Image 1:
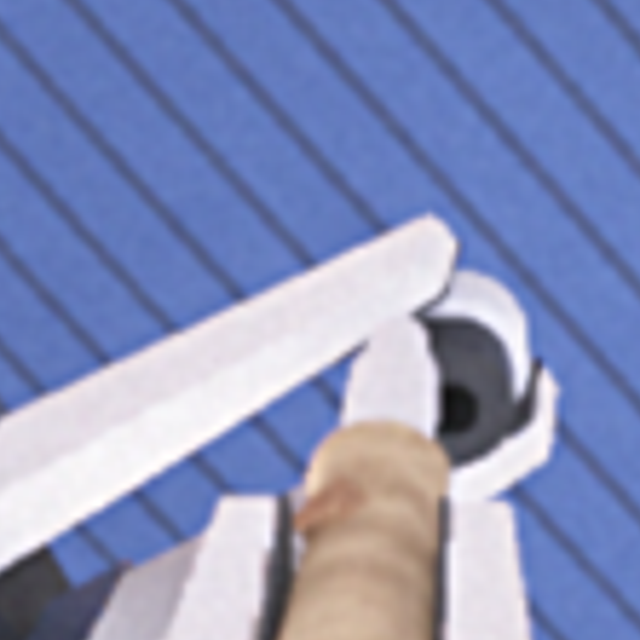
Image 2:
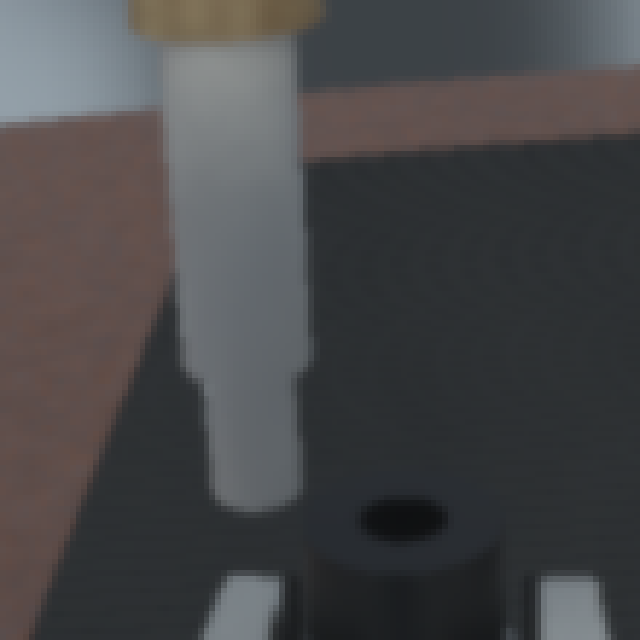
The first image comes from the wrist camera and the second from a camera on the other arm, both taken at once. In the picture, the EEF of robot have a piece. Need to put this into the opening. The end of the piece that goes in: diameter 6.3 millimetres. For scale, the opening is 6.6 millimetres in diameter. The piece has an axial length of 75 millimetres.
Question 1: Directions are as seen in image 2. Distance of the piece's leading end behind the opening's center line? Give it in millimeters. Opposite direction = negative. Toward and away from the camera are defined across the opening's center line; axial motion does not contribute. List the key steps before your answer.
Image 2: tip at (257,489), opening at (403,519)
Image 1: tip at (399,343), opening at (450,409)
Let g be the gap along the axis, d the offset away from image 2's camera, and s the offset to the right in image 2
s ≈ -10.4 mm
In image 2 it looks 2.5 mm out along the axis: 0.86 g + 0.51 d + 0.03 s = 2.5
In image 1 it looks -7.0 mm out along the axis: 0.4 g - 0.63 d + 0.66 s = -7.0
Solving: g = 2.3 mm, d = 1.7 mm
=> +1.7
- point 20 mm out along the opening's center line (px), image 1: (447,487)
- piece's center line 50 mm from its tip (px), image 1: (369,563)
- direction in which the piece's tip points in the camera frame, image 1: [0.02, -0.30, 0.95]
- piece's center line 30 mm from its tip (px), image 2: (229,88)
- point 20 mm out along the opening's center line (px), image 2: (394,262)
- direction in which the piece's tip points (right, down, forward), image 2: [0.00, 0.92, 0.39]
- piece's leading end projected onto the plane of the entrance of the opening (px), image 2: (260,516)
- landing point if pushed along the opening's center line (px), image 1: (400,335)
